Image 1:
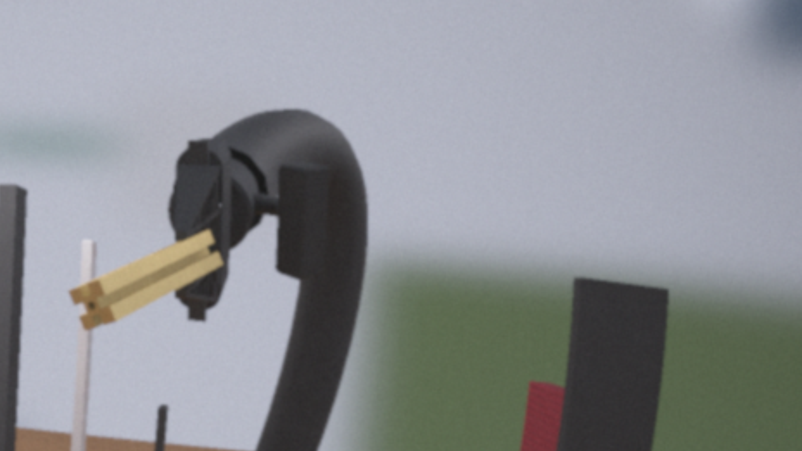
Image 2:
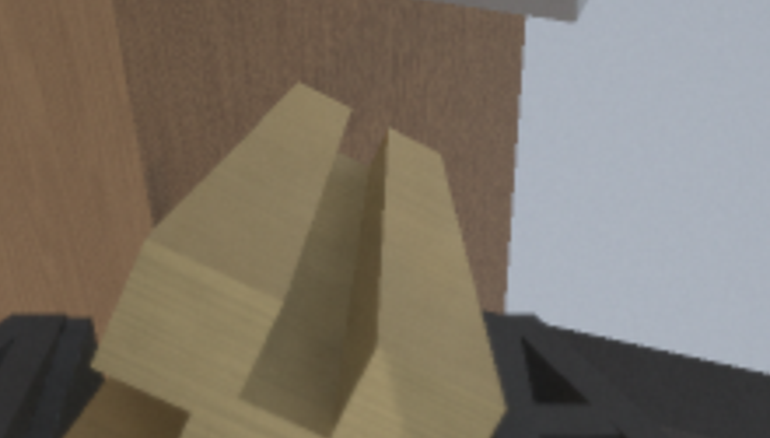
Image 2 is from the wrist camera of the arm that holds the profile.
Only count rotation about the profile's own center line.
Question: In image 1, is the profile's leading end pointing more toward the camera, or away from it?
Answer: toward
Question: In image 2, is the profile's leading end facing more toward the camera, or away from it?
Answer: away
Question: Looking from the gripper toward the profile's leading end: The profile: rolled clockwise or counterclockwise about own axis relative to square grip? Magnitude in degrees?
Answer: 26° clockwise
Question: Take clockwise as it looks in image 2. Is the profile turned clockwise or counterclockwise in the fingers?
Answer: clockwise
